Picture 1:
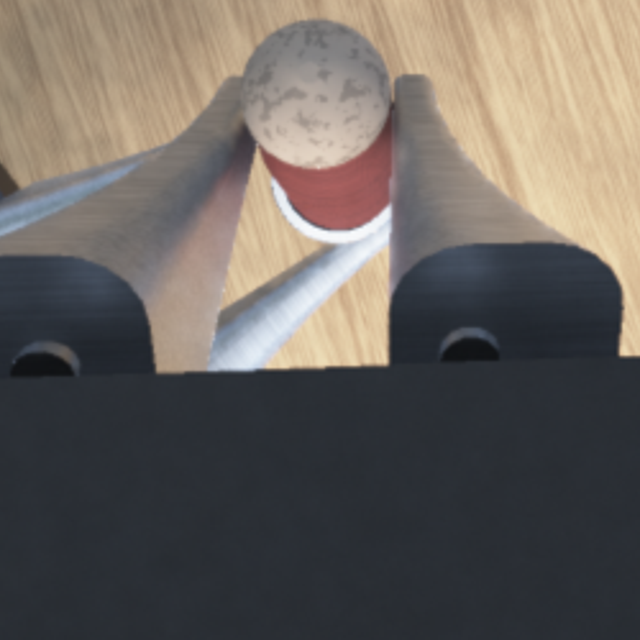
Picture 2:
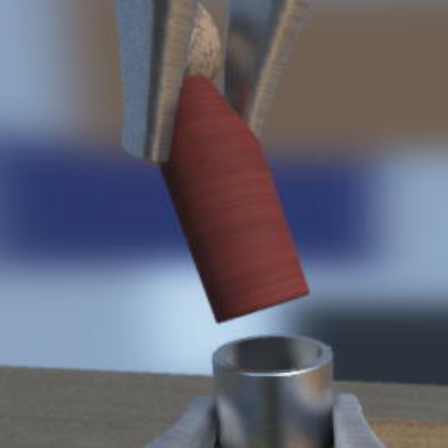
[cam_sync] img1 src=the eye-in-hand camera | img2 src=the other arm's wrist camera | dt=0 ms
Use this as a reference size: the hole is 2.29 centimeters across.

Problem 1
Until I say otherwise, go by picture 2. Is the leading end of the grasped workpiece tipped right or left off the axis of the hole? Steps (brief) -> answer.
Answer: Leading end at (264, 309)
50 mm back along its center line: (186, 87)
If it were straight, that would be at (252, 63)
The difference has a component of 70.7 px left
At about 4.96 px/mm, that's 70.7 / 4.96 = 14.3 mm
Its tail end leans asin(14.3 / 50) = 17° that way, so its leading end points right
Answer: right

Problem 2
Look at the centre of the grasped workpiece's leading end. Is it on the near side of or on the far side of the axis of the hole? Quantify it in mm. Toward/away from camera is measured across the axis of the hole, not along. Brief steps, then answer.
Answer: Picture 2: leading end at (264, 309), hole at (272, 352)
Picture 1: leading end at (342, 171), hole at (338, 178)
Let g be the gap along the axis, d the offset away from picture 2's camera, and s the offset to the right in picture 2
s ≈ -1.6 mm
In picture 2 it looks 10.0 mm out along the axis: 0.94 g + 0.34 d = 10.0
In picture 1 it looks -1.5 mm out along the axis: 0.24 g - 0.86 d + 0.46 s = -1.5
Solving: g = 9.4 mm, d = 3.5 mm
Answer: far side, 3.5 mm

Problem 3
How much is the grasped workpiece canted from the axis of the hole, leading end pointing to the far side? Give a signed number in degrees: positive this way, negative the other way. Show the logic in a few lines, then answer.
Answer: If it were straight, the grasped workpiece would be seen about 74° from end-on
It's seen about 91° from end-on
Its tail end leans 91 - 74 = 17° to the far side, so its leading end points to the near side
Answer: -17
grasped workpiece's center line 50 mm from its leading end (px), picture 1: (322, 109)
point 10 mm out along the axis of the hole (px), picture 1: (333, 189)
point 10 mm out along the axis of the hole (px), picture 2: (271, 310)
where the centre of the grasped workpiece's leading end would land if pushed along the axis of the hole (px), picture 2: (265, 347)
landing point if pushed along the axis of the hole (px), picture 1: (346, 161)
